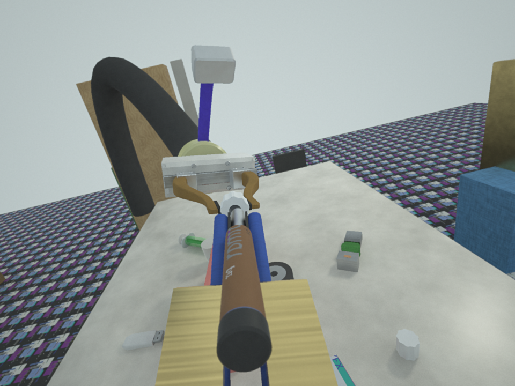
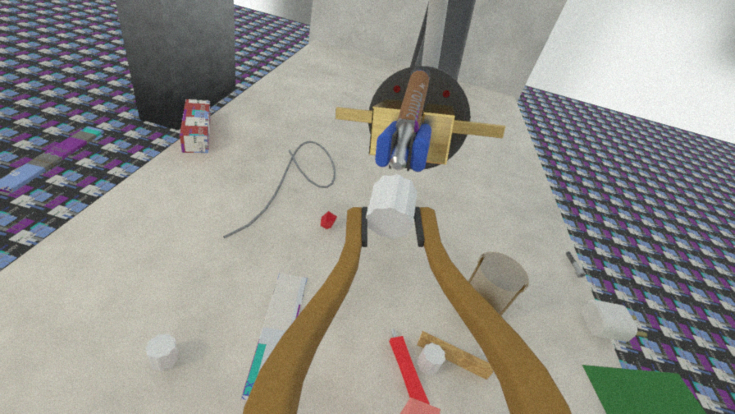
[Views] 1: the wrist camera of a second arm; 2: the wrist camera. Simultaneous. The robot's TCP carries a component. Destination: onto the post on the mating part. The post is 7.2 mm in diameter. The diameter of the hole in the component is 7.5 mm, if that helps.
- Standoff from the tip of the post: 13 mm
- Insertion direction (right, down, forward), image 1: [0.06, 0.23, -0.97]
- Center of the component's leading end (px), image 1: [235, 210]
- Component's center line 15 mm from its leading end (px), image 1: [234, 205]
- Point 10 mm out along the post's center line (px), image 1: [237, 208]
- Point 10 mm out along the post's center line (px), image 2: [393, 180]
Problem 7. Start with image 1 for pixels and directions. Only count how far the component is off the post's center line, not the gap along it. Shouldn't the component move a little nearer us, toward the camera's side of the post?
Yes
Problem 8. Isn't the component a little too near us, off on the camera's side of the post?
No
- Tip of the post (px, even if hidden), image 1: [237, 213]
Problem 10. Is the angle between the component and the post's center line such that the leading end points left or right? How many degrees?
Right, 2°
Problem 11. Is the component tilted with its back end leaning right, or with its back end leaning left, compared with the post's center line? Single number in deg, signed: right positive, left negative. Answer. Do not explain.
-2
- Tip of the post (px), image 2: [397, 165]
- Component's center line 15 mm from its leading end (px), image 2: [389, 217]
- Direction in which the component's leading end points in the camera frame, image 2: [0.19, -0.73, 0.66]
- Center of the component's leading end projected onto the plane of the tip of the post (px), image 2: [399, 170]
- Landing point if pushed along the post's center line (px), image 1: [235, 217]
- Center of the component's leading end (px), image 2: [395, 190]
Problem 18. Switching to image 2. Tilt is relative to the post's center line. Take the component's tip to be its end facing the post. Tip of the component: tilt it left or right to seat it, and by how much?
Right by 2°
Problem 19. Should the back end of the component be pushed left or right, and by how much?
Left, 2°
